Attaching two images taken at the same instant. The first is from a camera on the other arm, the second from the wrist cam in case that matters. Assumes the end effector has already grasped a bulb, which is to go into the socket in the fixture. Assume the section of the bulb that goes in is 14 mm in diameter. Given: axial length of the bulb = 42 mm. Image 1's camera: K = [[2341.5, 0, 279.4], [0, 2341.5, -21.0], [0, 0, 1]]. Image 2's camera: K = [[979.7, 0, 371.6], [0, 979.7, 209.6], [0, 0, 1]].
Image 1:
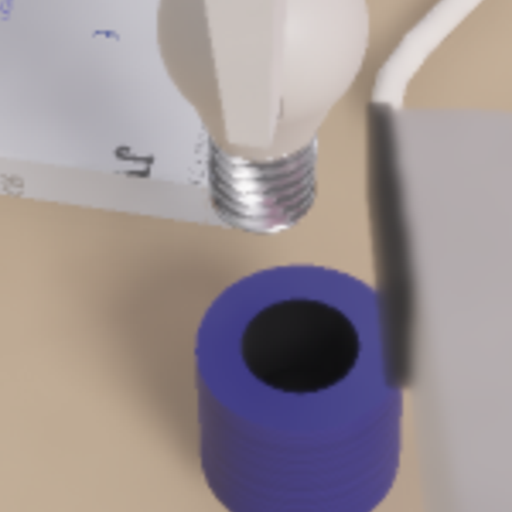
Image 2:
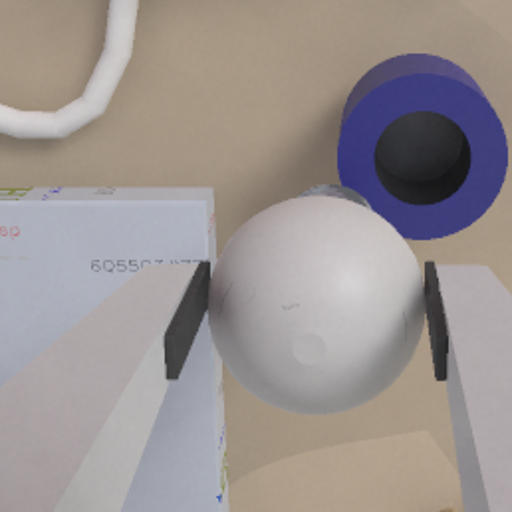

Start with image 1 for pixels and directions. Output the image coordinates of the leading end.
[262, 195]
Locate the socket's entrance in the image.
[300, 345]
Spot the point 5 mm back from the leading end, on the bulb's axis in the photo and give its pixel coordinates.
[262, 168]
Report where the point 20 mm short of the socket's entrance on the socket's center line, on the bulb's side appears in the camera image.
[300, 240]
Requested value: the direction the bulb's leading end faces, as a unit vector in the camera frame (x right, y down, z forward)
[-0.01, 0.74, 0.67]
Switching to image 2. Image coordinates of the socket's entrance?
[422, 158]
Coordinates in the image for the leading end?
[330, 228]
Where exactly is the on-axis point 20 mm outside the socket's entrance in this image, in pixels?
[430, 194]
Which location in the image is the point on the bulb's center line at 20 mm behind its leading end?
[322, 275]
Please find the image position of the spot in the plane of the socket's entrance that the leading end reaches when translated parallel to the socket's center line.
[333, 205]
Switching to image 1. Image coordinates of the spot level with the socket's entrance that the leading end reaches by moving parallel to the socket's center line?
[263, 254]
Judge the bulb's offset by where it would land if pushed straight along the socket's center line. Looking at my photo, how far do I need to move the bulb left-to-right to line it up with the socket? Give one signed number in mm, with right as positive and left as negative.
+4.6 mm
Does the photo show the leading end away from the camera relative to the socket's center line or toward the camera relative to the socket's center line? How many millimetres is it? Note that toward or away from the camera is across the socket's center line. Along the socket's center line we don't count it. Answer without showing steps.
15.0 mm away
